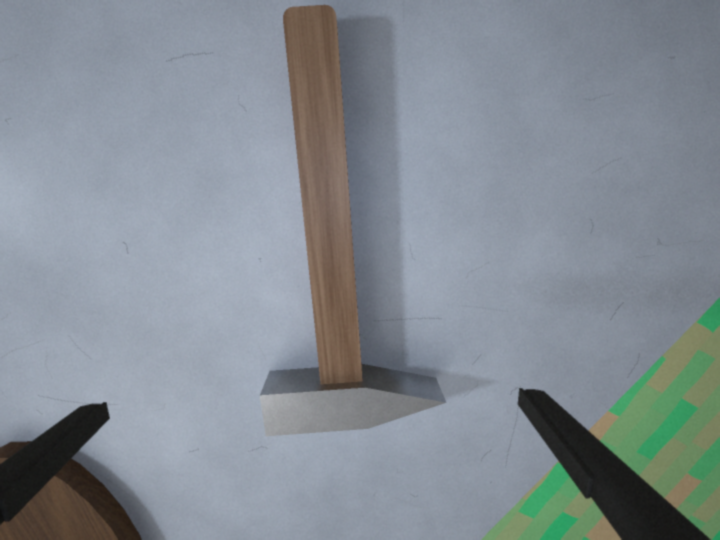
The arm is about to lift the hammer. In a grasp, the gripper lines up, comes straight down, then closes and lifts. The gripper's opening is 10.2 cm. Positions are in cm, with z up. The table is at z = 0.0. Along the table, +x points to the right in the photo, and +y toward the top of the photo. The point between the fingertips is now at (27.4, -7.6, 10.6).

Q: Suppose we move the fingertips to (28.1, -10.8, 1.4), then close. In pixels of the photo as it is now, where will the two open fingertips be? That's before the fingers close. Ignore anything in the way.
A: (245, 354) and (445, 347)

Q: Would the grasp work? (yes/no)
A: yes

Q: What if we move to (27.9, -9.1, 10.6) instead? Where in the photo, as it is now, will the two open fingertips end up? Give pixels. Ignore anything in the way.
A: (136, 460) and (528, 446)

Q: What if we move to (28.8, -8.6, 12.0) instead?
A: (144, 486) and (599, 469)

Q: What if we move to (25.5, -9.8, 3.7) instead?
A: (170, 357) and (402, 349)
